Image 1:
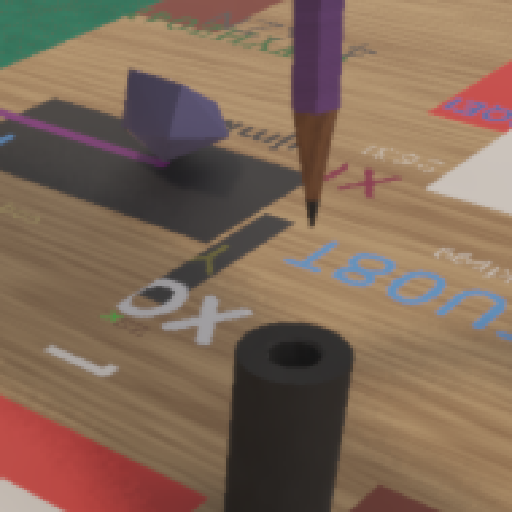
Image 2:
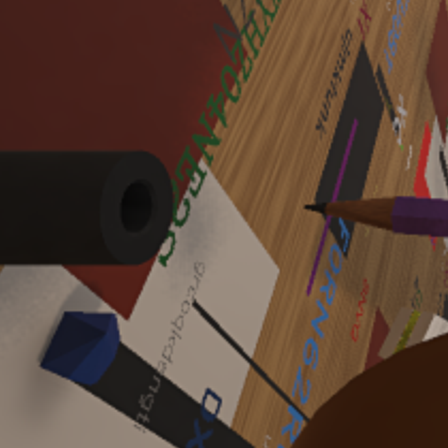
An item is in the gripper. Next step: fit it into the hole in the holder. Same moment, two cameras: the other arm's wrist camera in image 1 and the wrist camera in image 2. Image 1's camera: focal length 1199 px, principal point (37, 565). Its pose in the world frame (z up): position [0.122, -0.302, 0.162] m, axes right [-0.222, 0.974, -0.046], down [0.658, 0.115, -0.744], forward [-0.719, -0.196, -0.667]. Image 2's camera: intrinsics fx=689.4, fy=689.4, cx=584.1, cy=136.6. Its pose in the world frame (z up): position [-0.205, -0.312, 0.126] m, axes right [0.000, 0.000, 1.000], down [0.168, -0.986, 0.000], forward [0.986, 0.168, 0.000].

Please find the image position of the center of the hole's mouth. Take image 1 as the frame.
(294, 352)

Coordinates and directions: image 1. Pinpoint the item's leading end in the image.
(311, 227)

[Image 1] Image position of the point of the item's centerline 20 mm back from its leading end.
(315, 102)

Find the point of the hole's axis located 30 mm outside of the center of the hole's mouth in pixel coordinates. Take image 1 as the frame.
(311, 197)

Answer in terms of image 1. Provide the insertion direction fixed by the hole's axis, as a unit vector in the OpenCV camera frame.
[0.05, 0.74, 0.67]

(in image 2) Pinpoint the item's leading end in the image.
(305, 206)

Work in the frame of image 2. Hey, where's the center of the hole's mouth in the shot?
(139, 207)

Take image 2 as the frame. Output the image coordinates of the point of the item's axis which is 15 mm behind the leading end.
(377, 212)

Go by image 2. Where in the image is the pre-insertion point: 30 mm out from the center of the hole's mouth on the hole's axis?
(297, 207)

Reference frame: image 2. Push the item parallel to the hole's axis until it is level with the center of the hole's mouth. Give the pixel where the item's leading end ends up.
(163, 206)

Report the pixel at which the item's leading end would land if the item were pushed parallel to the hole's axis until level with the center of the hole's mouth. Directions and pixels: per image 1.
(295, 374)

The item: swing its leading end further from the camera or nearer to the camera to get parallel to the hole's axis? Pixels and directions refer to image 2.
nearer

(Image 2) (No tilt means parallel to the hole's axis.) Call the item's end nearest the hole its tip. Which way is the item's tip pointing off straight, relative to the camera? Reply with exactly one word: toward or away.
away

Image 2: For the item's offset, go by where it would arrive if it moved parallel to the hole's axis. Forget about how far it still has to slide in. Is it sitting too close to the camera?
No

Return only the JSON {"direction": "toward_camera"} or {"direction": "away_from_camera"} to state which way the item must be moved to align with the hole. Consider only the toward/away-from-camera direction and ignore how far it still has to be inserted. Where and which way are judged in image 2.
{"direction": "toward_camera"}

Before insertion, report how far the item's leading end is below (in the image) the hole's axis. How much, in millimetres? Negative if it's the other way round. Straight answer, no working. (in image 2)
-0.1

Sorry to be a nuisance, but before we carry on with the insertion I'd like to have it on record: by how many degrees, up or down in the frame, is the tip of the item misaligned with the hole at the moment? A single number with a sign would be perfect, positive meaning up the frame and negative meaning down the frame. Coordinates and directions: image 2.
+4°

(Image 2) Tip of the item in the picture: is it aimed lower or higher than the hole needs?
higher

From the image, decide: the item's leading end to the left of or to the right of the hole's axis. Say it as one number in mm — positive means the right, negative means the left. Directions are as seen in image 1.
0.6
